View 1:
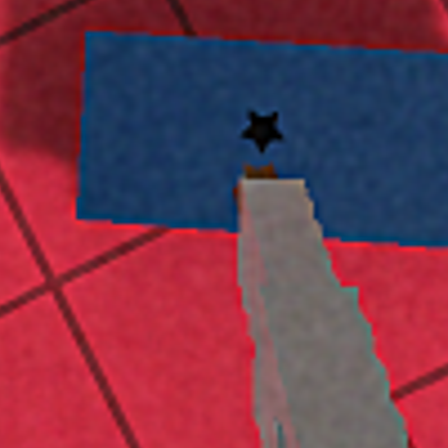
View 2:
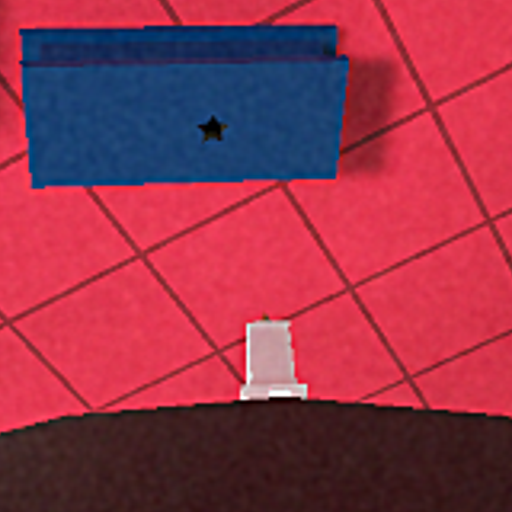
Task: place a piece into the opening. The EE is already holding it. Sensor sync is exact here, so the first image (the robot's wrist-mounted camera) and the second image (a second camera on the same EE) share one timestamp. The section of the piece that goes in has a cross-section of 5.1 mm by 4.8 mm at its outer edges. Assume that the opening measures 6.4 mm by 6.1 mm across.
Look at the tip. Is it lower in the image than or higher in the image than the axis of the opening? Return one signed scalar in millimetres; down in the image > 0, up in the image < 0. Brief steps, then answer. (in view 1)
Tip at [257, 181], opening at [262, 130]
Gap along the axis ≈ 59.4 mm
Pushed straight in, it lands at [247, 148]
Its miss has a component of 18.3 px down in the image
Scale that way ≈ 7.41 px/mm
Offset = 18.3 / 7.41 = 2.5 mm
So: 2.5
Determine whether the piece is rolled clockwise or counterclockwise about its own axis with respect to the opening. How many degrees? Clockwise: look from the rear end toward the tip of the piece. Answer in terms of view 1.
Hard to tell from this view: somewhere between 14° clockwise and 15° counterclockwise. I'd look again from closer, or from another side.
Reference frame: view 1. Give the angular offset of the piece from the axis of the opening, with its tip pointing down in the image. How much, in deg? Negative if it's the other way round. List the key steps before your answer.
Tip at [257, 181]
30 mm back along its center line: [295, 321]
If it were straight, that would be at [264, 206]
The difference has a component of 117.2 px down in the image
At about 11.49 px/mm, that's 117.2 / 11.49 = 10.2 mm
Its rear end leans asin(10.2 / 30) = 20° that way, so its tip points up in the image
So: -20
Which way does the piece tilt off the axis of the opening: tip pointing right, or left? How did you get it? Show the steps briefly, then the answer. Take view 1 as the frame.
Tip at [257, 181]
30 mm back along its center line: [295, 321]
If it were straight, that would be at [264, 206]
The difference has a component of 29.5 px right
At about 11.4 px/mm, that's 29.5 / 11.4 = 2.6 mm
Its rear end leans asin(2.6 / 30) = 5° that way, so its tip points left
So: Left
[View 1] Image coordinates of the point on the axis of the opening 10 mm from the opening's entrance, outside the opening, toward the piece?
[264, 134]
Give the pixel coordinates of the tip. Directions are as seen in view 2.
[265, 327]
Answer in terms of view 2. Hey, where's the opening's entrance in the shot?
[212, 129]
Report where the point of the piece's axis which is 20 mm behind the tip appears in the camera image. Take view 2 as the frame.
[270, 379]
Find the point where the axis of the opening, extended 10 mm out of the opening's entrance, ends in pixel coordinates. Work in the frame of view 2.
[218, 160]
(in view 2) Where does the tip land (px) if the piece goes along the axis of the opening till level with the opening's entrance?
[223, 117]
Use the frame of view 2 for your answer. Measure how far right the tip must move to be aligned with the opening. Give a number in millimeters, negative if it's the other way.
-2.4
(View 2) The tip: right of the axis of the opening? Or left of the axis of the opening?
Right
